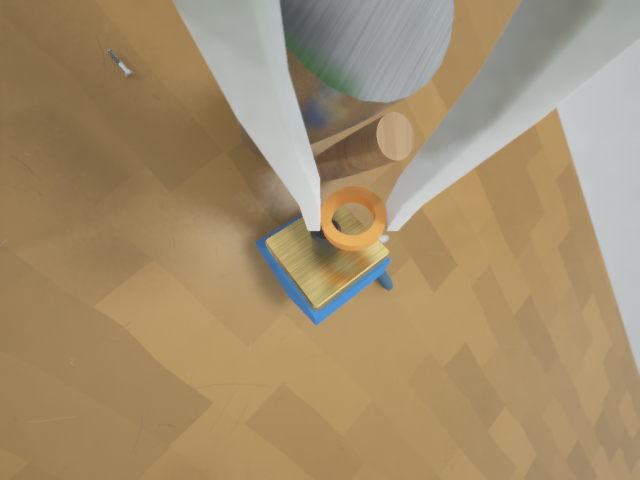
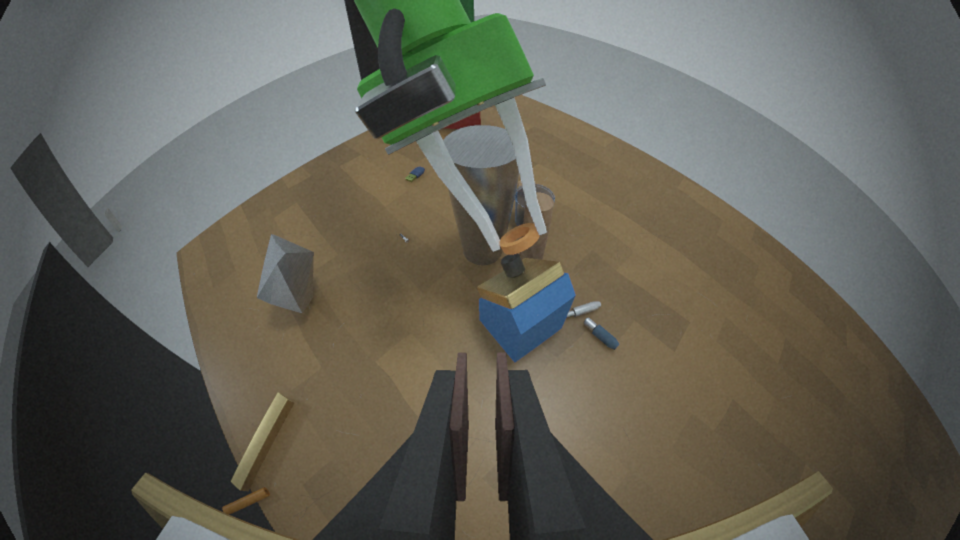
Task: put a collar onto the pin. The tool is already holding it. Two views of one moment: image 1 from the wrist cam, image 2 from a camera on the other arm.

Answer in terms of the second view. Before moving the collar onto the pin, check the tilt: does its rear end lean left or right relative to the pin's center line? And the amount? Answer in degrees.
6.5° left

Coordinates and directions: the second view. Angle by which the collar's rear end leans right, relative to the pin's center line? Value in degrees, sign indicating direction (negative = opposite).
-6.5

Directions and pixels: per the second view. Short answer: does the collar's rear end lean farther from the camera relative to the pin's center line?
no

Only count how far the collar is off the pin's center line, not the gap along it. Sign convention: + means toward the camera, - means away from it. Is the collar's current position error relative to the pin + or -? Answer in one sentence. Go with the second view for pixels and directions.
The error is +.

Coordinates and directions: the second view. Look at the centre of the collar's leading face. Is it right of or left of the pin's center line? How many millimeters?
14 mm right

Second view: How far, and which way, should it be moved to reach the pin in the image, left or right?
14 mm left
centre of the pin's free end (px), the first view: [325, 228]
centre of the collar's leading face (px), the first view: [352, 221]
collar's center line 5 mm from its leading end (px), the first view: [352, 217]
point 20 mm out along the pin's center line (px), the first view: [325, 207]
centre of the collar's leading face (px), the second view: [521, 242]
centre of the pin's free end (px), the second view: [509, 256]
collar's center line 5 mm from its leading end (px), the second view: [518, 237]
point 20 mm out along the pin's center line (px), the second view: [500, 235]
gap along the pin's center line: 8 mm
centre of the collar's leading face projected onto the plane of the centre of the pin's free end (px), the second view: [525, 251]
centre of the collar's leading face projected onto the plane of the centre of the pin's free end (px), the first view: [351, 229]
